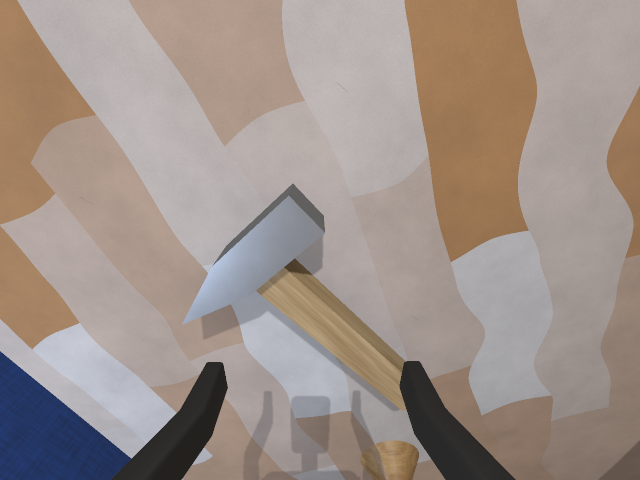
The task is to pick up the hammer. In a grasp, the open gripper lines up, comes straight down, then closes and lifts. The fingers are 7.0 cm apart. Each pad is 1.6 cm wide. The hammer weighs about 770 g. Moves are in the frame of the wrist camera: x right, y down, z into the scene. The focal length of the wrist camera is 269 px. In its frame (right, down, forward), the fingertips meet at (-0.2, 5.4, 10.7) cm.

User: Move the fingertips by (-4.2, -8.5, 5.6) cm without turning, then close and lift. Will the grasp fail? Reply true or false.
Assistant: true

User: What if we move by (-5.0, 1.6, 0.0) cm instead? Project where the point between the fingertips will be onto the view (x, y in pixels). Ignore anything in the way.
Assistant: (189, 415)

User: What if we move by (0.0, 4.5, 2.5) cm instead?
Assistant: (315, 443)
